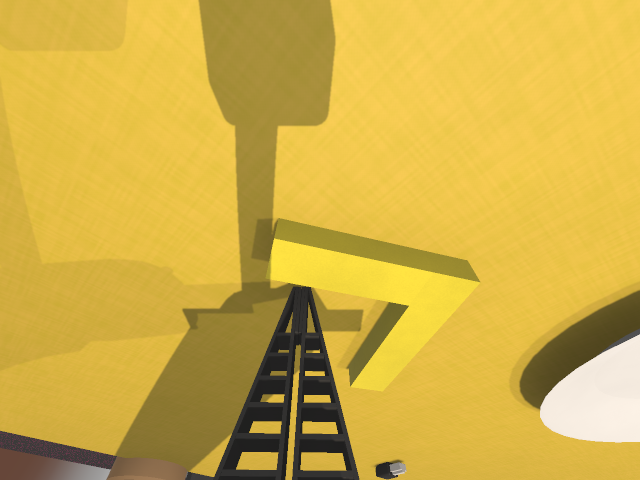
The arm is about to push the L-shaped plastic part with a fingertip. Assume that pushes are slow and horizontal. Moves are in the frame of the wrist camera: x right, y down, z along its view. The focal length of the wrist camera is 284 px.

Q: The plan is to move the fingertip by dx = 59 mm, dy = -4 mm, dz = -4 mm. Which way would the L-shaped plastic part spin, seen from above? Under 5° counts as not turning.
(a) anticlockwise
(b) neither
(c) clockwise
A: c
